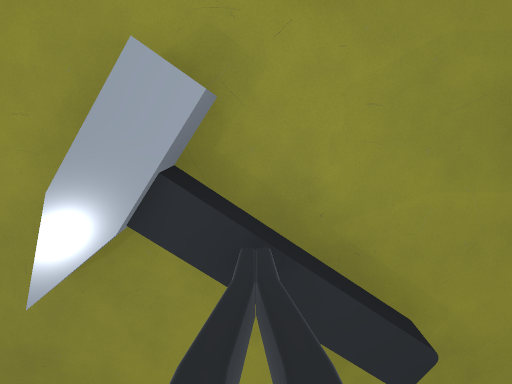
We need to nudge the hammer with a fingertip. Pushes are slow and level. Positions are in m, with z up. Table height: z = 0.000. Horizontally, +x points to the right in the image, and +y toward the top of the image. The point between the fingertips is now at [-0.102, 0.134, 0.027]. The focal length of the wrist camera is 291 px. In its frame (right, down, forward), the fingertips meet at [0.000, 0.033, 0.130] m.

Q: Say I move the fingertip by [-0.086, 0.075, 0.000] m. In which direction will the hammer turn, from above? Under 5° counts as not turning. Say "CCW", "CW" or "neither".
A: CCW

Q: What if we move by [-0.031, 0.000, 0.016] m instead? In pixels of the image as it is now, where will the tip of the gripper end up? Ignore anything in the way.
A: [177, 285]

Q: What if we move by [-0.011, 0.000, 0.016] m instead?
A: [227, 284]
